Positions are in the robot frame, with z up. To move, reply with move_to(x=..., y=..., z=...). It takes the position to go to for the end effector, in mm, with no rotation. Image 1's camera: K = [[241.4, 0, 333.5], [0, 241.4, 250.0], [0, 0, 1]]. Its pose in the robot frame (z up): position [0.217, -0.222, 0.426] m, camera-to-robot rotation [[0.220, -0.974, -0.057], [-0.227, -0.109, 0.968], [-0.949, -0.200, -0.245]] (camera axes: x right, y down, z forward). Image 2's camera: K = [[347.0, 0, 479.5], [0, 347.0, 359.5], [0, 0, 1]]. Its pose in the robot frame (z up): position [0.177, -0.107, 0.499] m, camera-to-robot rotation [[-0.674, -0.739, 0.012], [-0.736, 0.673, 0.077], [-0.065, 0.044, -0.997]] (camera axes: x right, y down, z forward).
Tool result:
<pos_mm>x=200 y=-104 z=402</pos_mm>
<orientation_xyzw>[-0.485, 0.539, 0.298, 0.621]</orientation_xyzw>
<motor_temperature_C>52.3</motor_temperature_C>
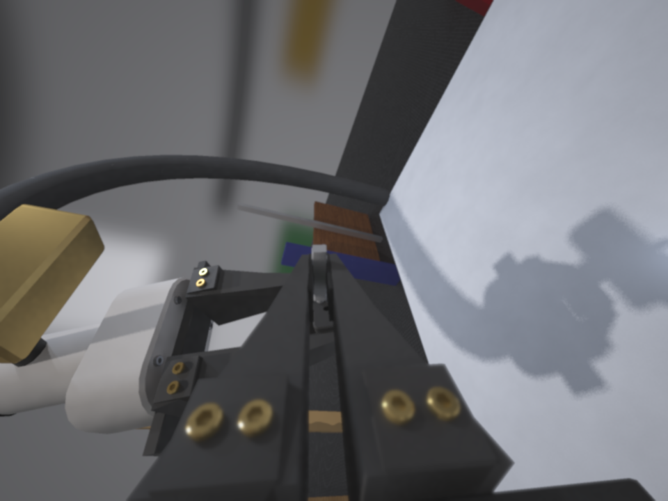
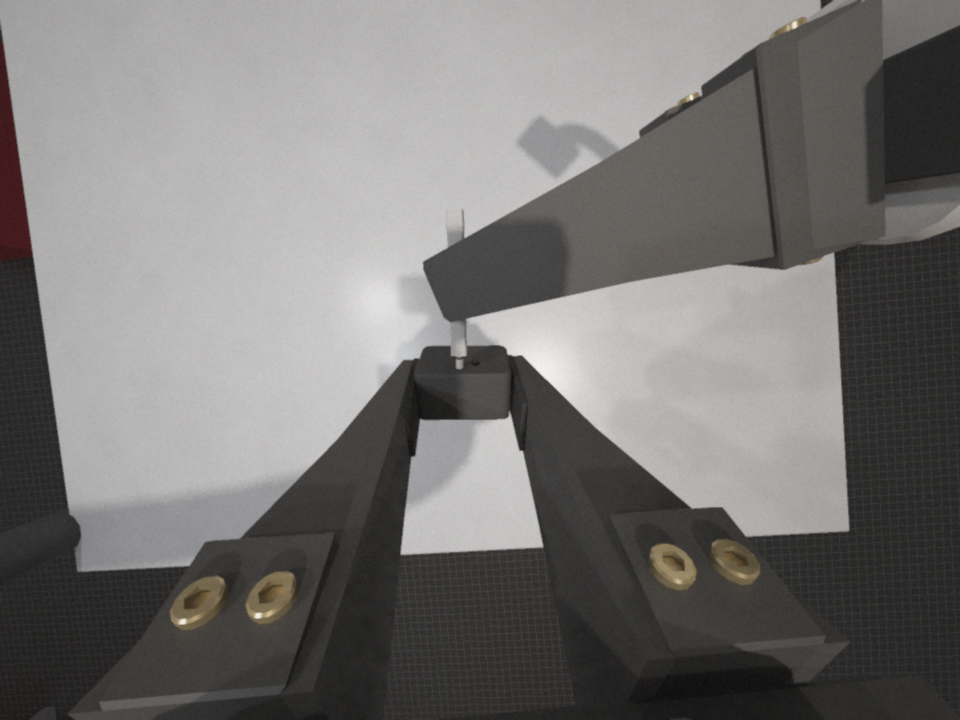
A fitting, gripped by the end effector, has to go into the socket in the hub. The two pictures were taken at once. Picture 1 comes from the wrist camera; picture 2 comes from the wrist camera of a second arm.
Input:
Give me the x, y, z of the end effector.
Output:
x=200 y=-104 z=402

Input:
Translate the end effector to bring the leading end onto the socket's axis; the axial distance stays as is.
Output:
move_to(x=198, y=-108, z=398)

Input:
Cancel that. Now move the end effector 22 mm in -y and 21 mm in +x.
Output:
move_to(x=221, y=-126, z=402)
